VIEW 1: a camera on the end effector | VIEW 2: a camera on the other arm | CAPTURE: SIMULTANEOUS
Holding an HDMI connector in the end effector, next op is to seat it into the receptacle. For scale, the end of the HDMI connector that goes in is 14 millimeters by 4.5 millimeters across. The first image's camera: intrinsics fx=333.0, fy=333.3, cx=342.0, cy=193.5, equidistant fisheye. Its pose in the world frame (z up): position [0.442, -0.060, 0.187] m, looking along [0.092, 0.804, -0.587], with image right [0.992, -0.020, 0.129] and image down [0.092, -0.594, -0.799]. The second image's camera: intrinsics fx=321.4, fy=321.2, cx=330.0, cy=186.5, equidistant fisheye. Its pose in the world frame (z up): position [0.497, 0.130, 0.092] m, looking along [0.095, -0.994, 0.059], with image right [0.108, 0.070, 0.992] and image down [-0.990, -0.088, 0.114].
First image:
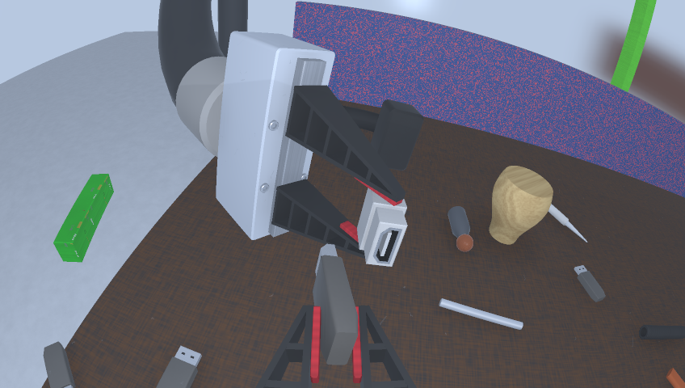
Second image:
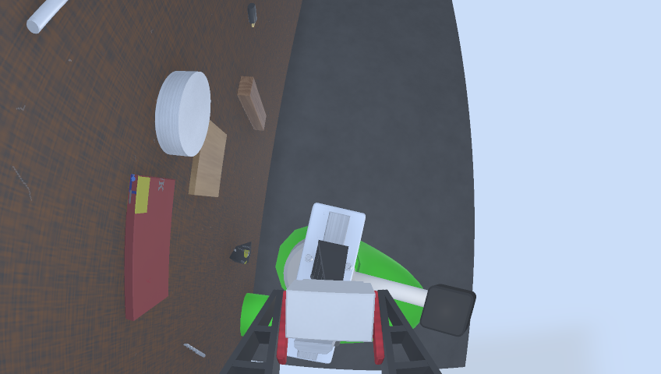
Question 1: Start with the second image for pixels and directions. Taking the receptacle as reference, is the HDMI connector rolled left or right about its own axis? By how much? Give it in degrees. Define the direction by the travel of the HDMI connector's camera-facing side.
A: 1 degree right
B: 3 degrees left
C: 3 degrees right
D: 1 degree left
B
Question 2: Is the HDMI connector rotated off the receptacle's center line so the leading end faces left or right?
Left
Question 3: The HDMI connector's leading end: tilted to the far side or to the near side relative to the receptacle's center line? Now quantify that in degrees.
7 degrees to the far side
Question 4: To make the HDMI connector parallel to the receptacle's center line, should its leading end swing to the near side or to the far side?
Near side
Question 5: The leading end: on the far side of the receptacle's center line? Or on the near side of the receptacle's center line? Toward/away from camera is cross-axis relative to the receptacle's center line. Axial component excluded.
Far side
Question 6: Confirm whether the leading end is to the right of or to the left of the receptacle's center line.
Left
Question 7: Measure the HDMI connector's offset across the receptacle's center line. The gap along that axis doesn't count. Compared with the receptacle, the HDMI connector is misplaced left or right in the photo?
Left
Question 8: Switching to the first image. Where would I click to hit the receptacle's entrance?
x=386, y=246
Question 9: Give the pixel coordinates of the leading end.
x=324, y=260
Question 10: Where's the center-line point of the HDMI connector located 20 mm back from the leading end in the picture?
x=330, y=296
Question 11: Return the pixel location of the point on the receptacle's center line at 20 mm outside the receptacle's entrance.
x=394, y=285
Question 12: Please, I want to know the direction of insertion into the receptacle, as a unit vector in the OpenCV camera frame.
[-0.03, -0.50, 0.86]
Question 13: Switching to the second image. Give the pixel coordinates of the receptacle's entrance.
x=332, y=295
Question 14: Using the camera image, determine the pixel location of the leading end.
x=312, y=348
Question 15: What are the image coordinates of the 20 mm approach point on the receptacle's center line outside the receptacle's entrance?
x=334, y=283
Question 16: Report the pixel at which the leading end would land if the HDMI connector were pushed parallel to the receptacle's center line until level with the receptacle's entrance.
x=311, y=352
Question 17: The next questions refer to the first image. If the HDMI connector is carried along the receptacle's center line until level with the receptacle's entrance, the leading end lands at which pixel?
x=324, y=252
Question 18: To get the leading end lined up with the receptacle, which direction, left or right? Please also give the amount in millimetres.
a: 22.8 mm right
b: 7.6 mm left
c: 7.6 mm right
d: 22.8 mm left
a
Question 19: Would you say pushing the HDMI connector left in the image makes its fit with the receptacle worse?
Yes
